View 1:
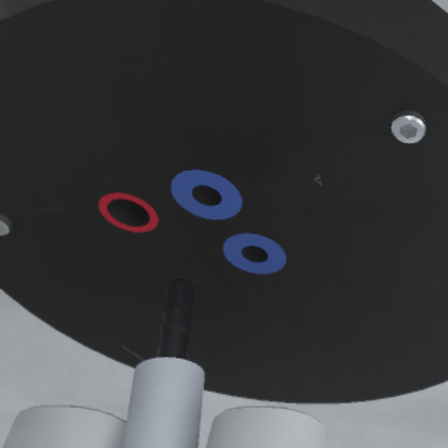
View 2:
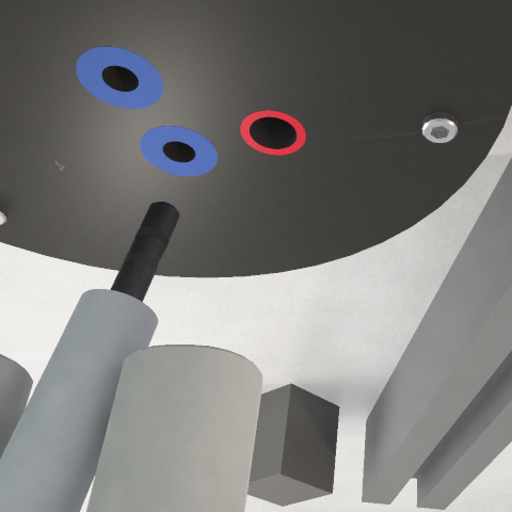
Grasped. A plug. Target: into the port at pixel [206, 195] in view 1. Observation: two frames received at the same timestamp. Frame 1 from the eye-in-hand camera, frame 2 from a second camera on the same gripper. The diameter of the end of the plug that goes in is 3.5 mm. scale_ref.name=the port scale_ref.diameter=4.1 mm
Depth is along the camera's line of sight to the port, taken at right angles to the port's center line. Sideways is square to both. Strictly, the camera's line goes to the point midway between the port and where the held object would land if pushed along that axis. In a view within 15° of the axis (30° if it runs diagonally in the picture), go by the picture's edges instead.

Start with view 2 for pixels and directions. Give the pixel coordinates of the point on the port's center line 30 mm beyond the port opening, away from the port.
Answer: [126, 364]
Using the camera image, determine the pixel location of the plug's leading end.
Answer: [166, 208]
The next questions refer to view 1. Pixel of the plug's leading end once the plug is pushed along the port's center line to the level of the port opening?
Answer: [202, 217]
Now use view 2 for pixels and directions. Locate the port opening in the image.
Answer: [179, 151]
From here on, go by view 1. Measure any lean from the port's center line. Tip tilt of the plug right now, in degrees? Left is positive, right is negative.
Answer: +8.1°
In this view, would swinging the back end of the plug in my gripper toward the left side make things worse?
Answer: No
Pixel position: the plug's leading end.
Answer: [181, 283]
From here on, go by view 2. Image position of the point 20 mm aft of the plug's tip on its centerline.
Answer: [96, 361]
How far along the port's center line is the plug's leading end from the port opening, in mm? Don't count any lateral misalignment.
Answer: 12 mm
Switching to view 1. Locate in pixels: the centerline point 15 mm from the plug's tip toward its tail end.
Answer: [169, 380]
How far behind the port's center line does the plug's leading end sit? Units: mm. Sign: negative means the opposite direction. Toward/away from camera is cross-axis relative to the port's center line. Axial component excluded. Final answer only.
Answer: 5
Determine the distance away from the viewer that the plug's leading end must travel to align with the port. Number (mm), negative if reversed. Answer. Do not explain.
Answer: -5
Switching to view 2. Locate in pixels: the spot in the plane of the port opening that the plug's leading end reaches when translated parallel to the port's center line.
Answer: [186, 128]
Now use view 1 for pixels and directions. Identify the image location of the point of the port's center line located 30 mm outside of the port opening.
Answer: [146, 379]
